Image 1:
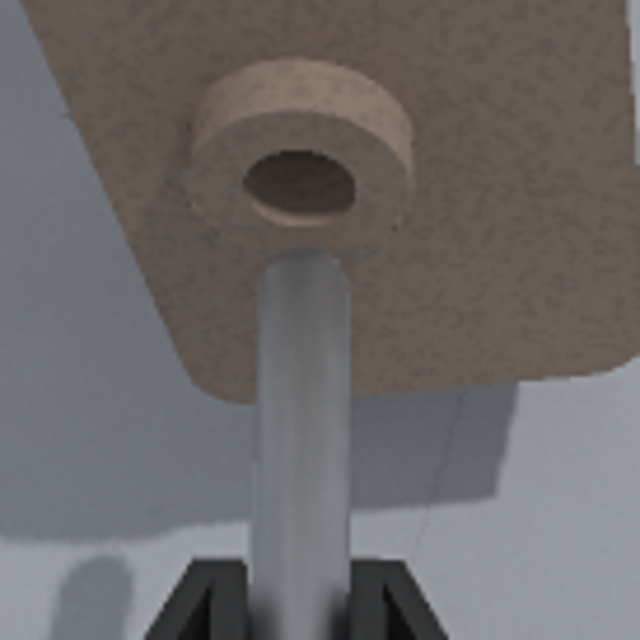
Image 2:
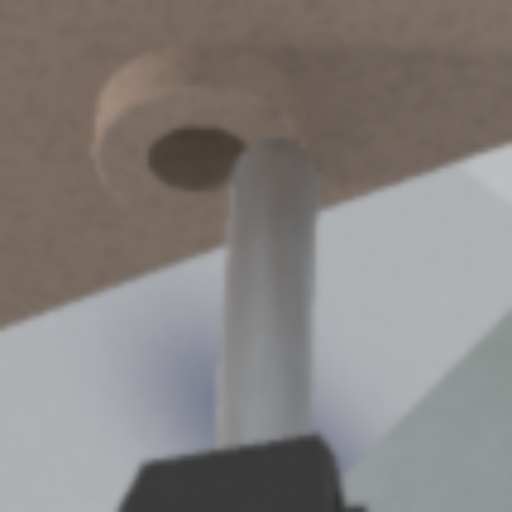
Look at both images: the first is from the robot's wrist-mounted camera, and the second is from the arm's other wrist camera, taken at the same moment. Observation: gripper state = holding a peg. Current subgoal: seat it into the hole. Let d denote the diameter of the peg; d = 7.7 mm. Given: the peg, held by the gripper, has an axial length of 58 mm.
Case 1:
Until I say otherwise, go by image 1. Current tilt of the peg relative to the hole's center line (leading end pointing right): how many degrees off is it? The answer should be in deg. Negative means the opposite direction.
-1
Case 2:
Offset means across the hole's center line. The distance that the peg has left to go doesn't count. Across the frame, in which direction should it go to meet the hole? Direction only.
left
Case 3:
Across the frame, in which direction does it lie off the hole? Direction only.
right
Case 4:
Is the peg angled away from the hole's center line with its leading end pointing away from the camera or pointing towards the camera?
Away
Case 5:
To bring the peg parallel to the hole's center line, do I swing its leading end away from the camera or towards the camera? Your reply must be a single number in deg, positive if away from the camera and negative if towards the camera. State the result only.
-2
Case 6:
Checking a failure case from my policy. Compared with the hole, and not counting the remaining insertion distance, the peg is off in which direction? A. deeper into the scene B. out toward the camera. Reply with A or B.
A
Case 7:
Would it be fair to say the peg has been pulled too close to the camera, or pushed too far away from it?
pushed
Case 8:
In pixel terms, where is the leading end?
(305, 259)
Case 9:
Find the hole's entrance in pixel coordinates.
(300, 189)
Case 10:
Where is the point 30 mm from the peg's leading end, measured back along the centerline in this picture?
(299, 550)
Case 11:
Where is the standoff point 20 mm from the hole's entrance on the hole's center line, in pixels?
(292, 383)
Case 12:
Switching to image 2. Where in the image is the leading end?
(276, 149)
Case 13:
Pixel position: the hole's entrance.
(199, 159)
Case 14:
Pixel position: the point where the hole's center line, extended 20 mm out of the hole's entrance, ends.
(194, 343)
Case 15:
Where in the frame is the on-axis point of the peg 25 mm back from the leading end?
(265, 387)
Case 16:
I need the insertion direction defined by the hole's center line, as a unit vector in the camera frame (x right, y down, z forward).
[-0.08, -0.84, 0.54]
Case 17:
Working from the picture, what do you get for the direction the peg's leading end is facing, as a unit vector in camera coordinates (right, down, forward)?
[-0.03, -0.84, 0.54]
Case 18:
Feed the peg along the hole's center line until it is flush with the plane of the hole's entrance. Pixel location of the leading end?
(276, 138)
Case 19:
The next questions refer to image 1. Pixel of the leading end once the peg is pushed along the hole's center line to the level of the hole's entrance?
(305, 248)
